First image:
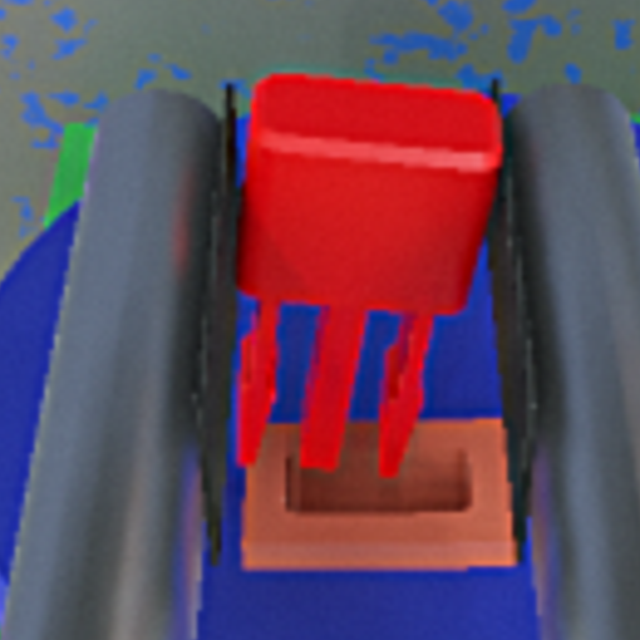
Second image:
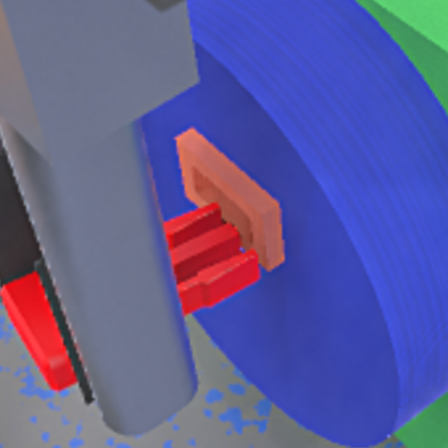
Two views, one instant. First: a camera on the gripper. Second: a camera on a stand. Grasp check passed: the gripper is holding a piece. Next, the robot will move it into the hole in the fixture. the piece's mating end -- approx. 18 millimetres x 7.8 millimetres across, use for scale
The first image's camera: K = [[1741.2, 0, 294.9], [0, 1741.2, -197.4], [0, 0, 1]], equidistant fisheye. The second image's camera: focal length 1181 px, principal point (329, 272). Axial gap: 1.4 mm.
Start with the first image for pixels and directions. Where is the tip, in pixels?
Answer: (317, 443)
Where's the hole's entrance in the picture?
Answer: (378, 481)
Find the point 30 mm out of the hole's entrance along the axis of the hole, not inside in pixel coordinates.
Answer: (378, 268)
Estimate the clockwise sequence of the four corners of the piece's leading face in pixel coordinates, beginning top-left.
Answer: (241, 408), (395, 421), (396, 478), (237, 464)
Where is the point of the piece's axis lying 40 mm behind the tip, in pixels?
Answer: (372, 151)
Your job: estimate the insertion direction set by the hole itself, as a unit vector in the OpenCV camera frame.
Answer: [0.03, 0.89, 0.46]
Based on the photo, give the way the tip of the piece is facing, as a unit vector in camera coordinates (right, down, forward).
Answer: [-0.11, 0.87, 0.47]
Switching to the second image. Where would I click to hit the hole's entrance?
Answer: (221, 204)
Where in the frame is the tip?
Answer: (237, 240)
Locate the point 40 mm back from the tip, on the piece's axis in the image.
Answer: (47, 330)
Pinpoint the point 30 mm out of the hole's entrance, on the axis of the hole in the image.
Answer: (93, 285)
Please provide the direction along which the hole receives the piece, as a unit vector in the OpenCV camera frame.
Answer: [0.76, -0.52, 0.39]
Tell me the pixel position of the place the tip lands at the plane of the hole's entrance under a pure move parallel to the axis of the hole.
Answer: (243, 236)
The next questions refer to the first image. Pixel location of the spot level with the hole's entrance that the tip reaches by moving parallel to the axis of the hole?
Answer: (318, 451)
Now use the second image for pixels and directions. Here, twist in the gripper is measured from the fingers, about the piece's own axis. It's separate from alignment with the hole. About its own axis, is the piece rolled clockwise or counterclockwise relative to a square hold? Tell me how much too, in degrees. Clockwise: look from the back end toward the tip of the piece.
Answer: 0°
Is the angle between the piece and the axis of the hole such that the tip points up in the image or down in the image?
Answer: down
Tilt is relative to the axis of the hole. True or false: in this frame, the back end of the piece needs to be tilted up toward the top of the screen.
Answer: False
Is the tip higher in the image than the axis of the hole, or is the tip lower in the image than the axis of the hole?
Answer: lower
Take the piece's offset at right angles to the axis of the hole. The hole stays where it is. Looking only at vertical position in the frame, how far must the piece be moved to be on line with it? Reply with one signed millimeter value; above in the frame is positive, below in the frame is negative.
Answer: +7.4 mm
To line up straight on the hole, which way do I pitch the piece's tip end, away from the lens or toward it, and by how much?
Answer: Away from the lens, 4°
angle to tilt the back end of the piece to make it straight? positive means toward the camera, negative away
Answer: +4°
